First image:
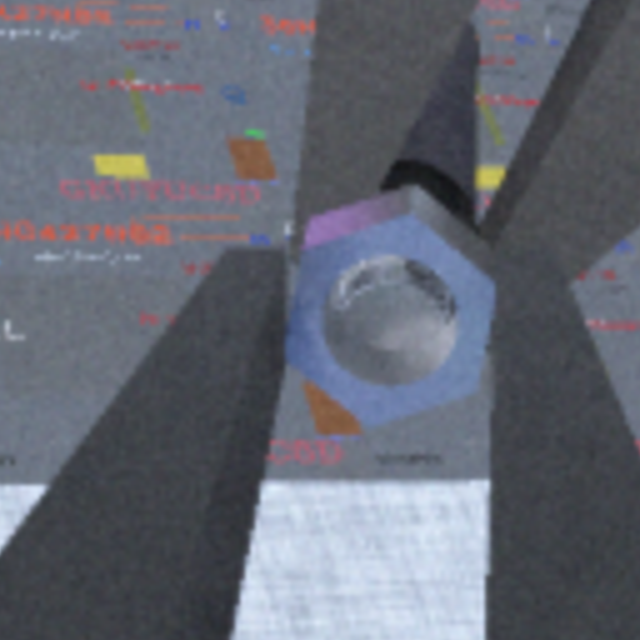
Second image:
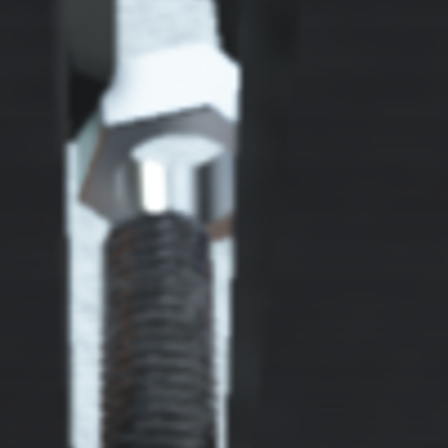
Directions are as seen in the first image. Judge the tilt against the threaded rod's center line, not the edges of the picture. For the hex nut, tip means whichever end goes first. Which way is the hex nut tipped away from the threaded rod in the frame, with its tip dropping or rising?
rising

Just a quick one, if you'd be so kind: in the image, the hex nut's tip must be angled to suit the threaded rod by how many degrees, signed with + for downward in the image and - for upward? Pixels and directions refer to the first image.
+5°

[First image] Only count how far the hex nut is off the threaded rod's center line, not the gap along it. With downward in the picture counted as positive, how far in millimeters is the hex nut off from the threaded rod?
-4.0 mm

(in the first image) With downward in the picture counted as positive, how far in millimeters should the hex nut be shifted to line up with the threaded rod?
+4.0 mm

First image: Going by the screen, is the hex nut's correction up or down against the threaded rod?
The correction is down on the screen.
